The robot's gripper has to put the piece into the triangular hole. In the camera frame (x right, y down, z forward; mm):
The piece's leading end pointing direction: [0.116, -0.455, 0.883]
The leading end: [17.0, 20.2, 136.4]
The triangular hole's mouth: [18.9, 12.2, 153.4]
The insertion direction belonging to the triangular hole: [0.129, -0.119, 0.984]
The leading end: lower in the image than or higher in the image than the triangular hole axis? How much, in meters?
0.0059 m lower

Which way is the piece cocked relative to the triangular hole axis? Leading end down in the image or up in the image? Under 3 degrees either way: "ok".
Up

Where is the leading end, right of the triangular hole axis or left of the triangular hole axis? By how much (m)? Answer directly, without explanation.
0.0004 m right
